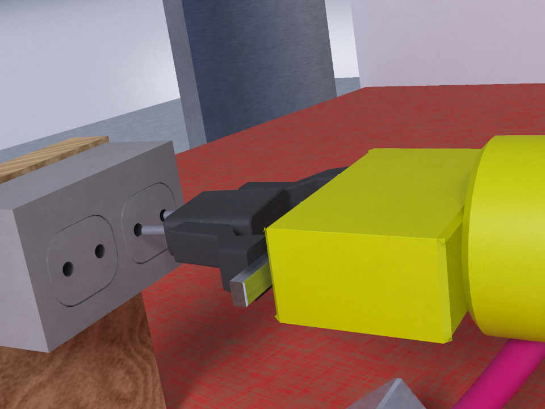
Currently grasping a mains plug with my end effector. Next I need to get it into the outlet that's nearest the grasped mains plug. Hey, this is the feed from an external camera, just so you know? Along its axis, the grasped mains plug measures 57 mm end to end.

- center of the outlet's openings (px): (151, 222)
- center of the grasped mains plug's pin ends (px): (154, 223)
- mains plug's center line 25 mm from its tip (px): (204, 221)
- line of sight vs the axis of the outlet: 51°
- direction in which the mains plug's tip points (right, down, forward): [-0.91, 0.03, 0.41]
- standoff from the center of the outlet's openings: 2.7 mm
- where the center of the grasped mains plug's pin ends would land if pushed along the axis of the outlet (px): (149, 222)
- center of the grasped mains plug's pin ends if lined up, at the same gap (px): (156, 222)
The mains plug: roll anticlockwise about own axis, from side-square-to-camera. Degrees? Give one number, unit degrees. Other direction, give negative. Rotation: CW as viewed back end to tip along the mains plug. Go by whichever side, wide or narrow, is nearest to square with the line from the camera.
20
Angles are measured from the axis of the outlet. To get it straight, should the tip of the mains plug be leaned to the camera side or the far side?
Lean it 6° to the far side.
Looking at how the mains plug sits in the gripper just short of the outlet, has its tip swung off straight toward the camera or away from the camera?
Its tip has swung 6° toward the camera.
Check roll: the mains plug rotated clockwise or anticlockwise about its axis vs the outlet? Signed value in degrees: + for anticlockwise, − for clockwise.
1
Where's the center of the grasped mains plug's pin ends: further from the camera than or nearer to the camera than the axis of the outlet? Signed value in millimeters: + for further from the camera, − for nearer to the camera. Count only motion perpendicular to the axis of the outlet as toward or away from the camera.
-1.0
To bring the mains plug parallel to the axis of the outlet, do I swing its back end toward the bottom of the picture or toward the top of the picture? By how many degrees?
down, 3°
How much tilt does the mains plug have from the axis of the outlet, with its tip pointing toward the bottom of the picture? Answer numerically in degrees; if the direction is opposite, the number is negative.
3
